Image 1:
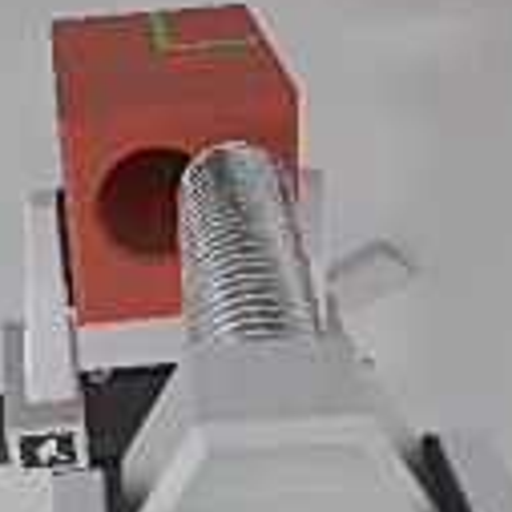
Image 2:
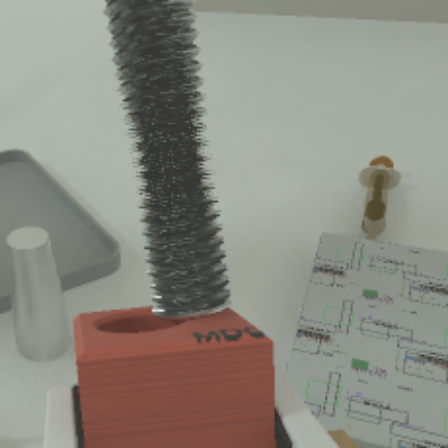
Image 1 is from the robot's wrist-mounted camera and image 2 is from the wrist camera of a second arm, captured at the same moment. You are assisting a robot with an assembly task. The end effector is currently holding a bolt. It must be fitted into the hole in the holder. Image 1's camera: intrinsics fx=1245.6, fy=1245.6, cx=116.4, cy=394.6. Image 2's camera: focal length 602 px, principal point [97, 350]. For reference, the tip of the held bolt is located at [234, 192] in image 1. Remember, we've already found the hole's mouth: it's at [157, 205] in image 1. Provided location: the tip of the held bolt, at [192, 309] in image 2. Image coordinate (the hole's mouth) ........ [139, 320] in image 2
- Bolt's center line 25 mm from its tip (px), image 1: [243, 254]
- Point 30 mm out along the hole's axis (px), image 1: [175, 281]
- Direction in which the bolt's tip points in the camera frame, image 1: [0.02, -0.53, 0.85]
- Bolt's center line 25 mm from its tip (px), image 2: [177, 207]
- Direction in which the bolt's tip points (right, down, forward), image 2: [0.18, 0.94, 0.28]
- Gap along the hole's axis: 1.0 mm
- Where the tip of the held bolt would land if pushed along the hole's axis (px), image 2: [192, 313]
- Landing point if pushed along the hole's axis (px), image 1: [233, 190]
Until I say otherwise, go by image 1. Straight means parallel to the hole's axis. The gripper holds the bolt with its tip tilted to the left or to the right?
The tip is tilted to the right.
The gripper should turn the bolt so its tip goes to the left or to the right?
So the tip goes to the left.
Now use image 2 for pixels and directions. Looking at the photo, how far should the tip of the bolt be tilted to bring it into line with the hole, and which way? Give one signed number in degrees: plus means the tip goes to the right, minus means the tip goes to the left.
-5°
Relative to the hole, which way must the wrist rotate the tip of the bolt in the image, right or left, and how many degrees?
Left, 5 degrees
